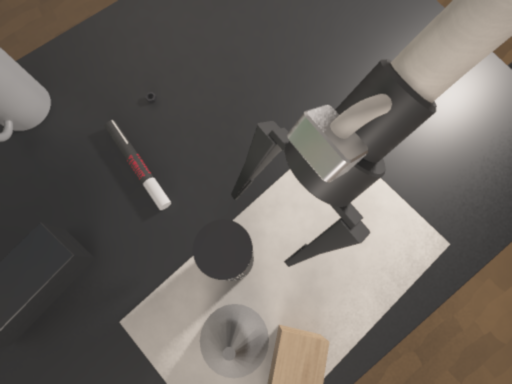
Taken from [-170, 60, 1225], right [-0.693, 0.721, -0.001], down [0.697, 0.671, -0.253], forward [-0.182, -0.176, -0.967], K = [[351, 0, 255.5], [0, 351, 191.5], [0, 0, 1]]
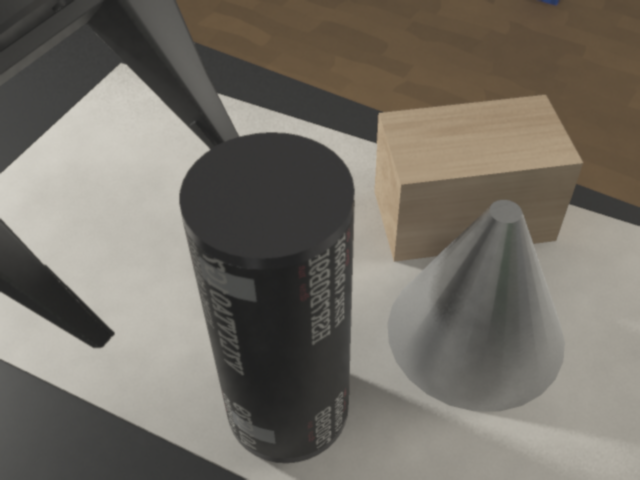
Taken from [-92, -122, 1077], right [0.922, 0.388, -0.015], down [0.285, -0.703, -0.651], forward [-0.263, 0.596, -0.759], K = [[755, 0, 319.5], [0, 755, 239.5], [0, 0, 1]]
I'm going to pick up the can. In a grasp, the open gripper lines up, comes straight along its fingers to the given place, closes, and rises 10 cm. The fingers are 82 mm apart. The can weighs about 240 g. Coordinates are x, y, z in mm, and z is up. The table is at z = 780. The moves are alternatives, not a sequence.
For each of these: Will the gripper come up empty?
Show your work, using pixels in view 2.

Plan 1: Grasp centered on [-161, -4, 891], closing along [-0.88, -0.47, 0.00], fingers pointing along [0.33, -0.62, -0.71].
Open fingertips: [133, 313] and [403, 290]
Their height above the table: 111 mm
Way in: clear.
The fingers overlap it by 35 mm from their tips.
Width at the pads: 52 mm
Once gripped, the pads press on it head-on.
Weight: about 240 g
Center of mass: [279, 317]
The pads can hold that.
Answer: No.

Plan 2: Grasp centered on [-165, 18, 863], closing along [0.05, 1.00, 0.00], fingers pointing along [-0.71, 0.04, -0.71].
Open fingertips: [232, 392] and [340, 220]
Their height above the table: 83 mm
Way in: clear.
The fingers overlap it by 31 mm from their tips.
Width at the pads: 51 mm
Once gripped, the pads press on it about 10° from head-on.
Weight: about 240 g
Center of mass: [279, 317]
The pads can hold that.
Answer: No.

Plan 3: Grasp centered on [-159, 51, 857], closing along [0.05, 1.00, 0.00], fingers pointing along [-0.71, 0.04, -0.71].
Open fingertips: [292, 327] and [383, 177]
Their height above the table: 77 mm
Way in: a finger hits the can at [330, 315].
Answer: Yes.

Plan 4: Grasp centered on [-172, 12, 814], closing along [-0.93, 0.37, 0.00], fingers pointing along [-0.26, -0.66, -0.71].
Open fingertips: [207, 316] and [348, 442]
Their height above the table: 34 mm
Way in: clear.
The fingers overlap it by 48 mm from their tips.
Width at the pads: 52 mm
Once gripped, the pads press on it head-on.
Weight: about 240 g
Center of mass: [279, 317]
The pads can hold that.
Answer: No.

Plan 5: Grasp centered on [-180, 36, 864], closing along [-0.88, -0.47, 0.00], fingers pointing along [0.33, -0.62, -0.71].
Open fingertips: [161, 256] and [384, 238]
Their height above the table: 84 mm
Way in: clear.
The fingers overlap it by 12 mm from their tips.
They meet a corner or a slope.
That's too steep for friction to hold.
Answer: Yes.

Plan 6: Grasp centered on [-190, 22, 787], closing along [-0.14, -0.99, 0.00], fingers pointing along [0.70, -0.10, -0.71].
Open fingertips: [194, 452] and [299, 309]
Their height above the table: 7 mm
Way in: clear.
The fingers overlap it by 12 mm from their tips.
They meet a corner or a slope.
That's too steep for friction to hold.
Answer: Yes.

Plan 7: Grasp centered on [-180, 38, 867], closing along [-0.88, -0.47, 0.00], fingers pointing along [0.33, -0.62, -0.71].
Open fingertips: [162, 245] and [384, 227]
Their height above the table: 87 mm
Way in: clear.
The fingers overlap it by 8 mm from their tips.
They meet a corner or a slope.
That's too steep for friction to hold.
Answer: Yes.

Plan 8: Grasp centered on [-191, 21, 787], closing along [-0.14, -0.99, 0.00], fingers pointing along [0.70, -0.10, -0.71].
Open fingertips: [190, 454] and [296, 311]
Their height above the table: 7 mm
Way in: clear.
The fingers overlap it by 10 mm from their tips.
They meet a corner or a slope.
That's too steep for friction to hold.
Answer: Yes.
